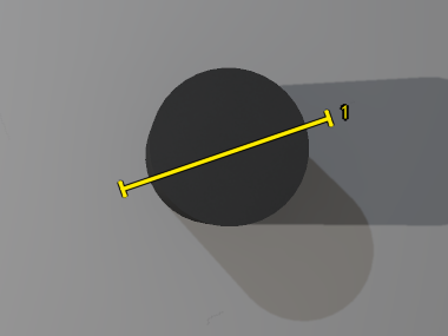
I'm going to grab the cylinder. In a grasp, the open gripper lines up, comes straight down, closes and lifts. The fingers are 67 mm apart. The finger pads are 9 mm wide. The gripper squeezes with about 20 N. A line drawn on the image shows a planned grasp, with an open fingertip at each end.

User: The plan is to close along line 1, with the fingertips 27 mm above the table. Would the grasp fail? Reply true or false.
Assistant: false
